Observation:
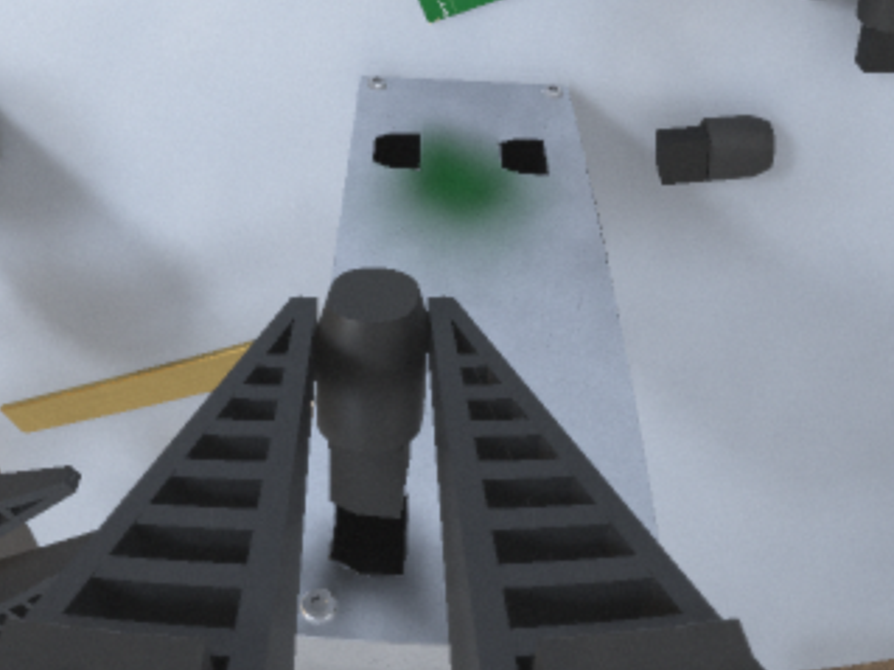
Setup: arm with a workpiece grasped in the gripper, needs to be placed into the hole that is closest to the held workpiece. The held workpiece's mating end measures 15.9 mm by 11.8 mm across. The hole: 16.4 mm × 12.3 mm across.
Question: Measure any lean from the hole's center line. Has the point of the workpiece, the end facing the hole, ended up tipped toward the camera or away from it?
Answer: Toward the camera
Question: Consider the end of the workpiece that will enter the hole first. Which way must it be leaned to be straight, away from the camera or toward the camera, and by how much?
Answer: Away from the camera, 15°
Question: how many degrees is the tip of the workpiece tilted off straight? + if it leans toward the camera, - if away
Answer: +15°
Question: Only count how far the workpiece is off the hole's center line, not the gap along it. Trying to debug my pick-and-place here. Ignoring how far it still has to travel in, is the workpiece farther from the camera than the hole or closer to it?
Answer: Farther
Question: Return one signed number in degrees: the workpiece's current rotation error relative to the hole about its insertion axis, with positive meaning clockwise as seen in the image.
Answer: 4
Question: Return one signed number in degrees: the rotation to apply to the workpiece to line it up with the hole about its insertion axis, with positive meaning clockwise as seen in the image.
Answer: -4
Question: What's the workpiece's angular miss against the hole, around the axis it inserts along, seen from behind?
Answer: 4 degrees clockwise
